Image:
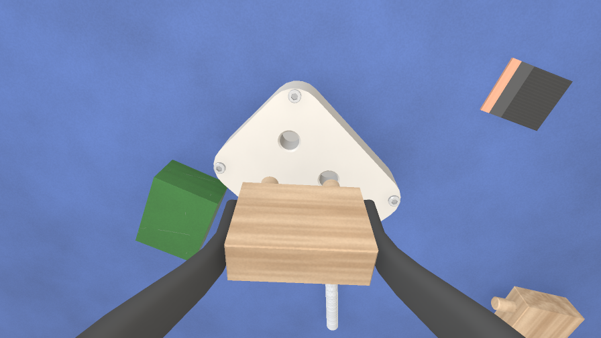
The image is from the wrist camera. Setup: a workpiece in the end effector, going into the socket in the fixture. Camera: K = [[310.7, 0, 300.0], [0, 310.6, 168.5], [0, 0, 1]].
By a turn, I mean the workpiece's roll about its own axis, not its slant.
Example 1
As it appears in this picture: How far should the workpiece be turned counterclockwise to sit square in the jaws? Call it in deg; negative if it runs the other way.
+3

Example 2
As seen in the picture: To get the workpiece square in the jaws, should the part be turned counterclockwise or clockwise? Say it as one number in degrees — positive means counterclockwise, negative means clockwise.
+3

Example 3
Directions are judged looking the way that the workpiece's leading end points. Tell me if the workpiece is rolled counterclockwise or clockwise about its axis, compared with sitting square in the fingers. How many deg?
Clockwise, 3°

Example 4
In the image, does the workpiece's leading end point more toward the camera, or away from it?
Away
